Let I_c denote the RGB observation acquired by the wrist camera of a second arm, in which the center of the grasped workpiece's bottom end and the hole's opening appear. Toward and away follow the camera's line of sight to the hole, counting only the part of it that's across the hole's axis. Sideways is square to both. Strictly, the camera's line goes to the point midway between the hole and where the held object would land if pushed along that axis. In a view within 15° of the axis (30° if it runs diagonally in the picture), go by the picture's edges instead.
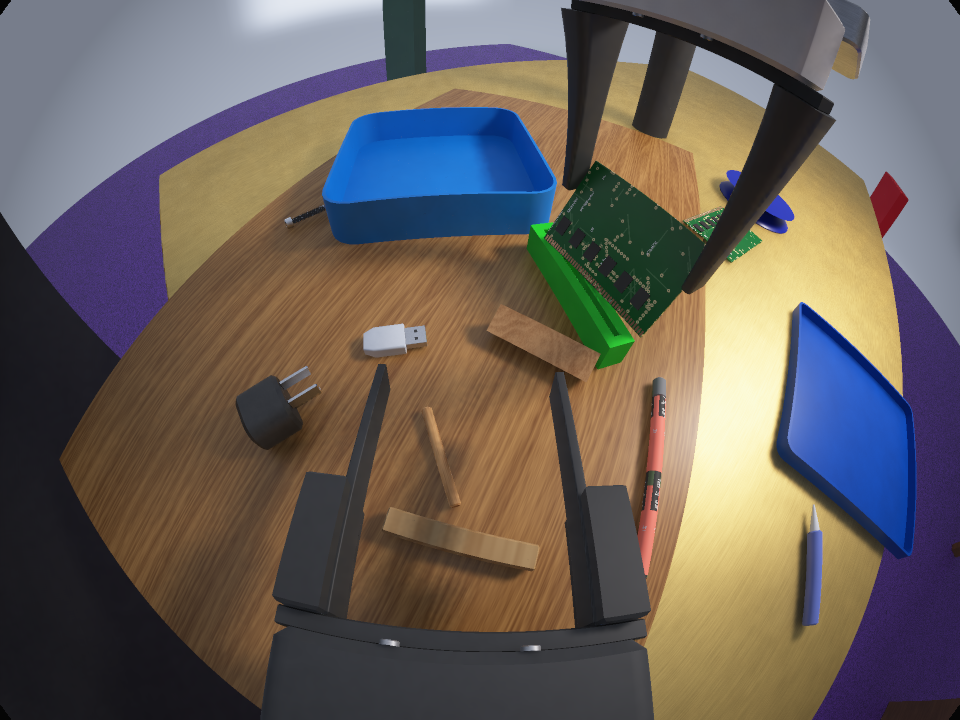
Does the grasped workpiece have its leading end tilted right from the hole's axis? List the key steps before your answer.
Leading end at x=589, y=282
50 mm back along its center line: x=638, y=217
If it were straight, that would be at x=613, y=216
The difference has a component of 26.2 px right
At about 1.84 px/mm, that's 26.2 / 1.84 = 14.2 mm
Its back end leans asin(14.2 / 50) = 16° that way, so its leading end points left
=> No

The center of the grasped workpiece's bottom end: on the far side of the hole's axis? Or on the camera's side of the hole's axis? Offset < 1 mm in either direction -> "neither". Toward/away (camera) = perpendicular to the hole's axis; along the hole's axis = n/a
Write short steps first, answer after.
Leading end at x=589, y=282, hole at x=578, y=275
Gap along the axis ≈ 0.6 mm
Pushed straight in, it lands at x=589, y=283
Its miss has a component of 4.0 px towards the camera
Scale that way ≈ 1.06 px/mm
Offset = 4.0 / 1.06 = 3.8 mm
=> Camera's side

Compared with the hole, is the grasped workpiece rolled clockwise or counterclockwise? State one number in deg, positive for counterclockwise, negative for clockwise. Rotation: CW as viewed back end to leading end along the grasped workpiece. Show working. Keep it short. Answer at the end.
Across its leading end, its midline runs from x=546, y=240 to x=638, y=334
Matched to the hole, that would run from x=554, y=243 to x=630, y=333
So it's rolled about 12° counterclockwise
=> 12

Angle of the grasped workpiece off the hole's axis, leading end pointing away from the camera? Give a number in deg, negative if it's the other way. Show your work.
If it were straight, the grasped workpiece would be seen about 49° from end-on
It's seen about 75° from end-on
Its back end leans 75 - 49 = 26° away from the camera, so its leading end points towards the camera
=> -26

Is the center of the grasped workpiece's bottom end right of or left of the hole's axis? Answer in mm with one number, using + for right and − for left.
7.8

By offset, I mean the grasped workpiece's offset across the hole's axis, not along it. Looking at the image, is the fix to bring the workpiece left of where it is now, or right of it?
The fix is to bring it left.
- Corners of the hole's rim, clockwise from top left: x=543, y=229, x=548, y=228, x=619, y=333, x=614, y=335
